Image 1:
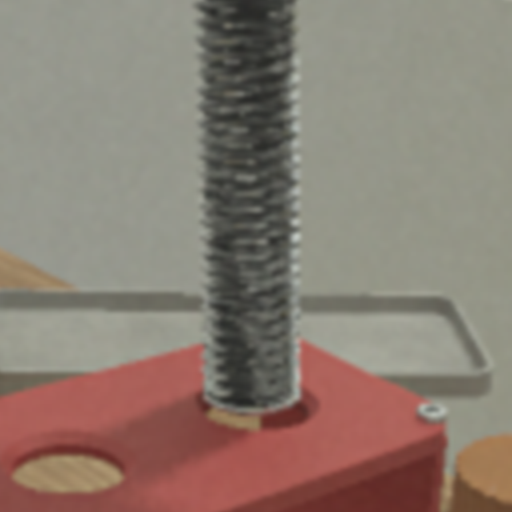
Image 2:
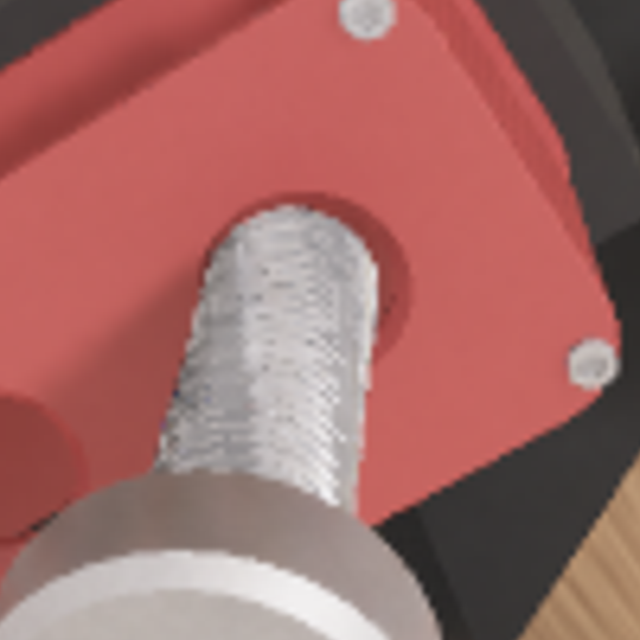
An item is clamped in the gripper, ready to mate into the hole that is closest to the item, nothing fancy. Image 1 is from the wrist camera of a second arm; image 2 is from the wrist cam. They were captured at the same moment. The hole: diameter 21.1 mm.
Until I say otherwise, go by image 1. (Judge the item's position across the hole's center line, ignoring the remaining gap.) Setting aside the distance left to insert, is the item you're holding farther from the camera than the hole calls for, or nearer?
Farther
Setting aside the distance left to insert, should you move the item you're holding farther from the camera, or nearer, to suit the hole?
Nearer
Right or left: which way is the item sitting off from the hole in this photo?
left
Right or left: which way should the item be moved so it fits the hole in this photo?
right
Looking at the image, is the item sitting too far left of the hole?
Yes
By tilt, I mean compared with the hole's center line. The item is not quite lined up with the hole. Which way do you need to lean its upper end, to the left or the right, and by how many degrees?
To the right, 4°
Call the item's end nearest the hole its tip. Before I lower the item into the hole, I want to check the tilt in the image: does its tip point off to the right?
Yes
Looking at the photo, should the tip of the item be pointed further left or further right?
It should be pointed further left.
